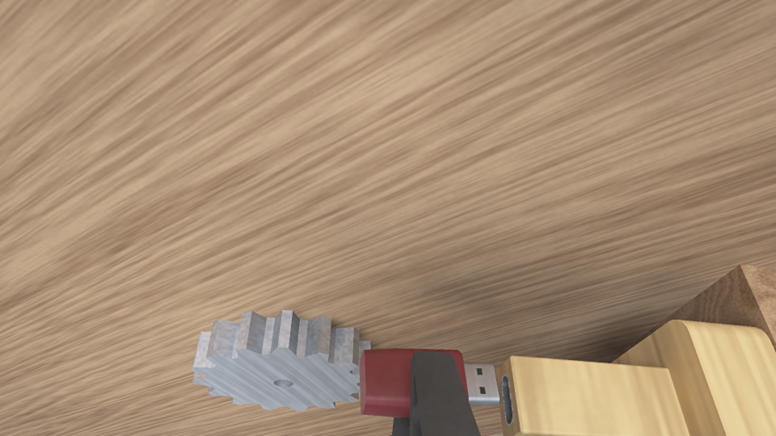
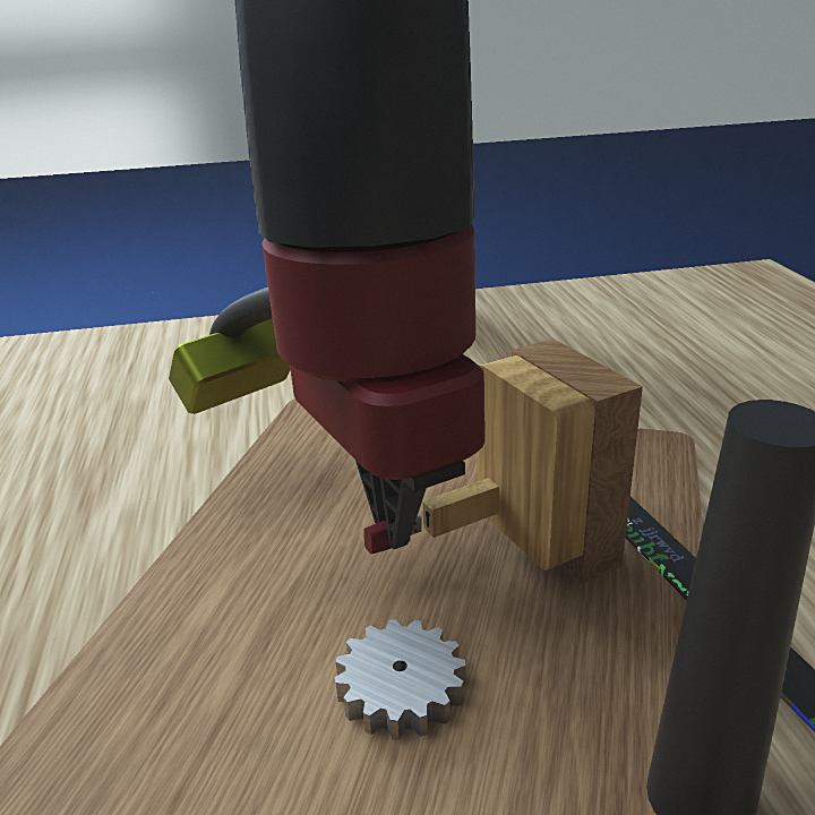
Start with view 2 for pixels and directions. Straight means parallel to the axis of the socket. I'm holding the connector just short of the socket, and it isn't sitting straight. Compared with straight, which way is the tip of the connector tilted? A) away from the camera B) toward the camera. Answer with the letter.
A
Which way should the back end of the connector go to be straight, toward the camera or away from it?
Away from the camera, by 3°.
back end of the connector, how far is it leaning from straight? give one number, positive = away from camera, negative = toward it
-3°
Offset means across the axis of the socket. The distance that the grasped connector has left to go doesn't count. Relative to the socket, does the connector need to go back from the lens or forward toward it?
Forward toward the lens, 2.9 mm.
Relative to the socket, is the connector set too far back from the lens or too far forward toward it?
Too far back from the lens, 2.9 mm.
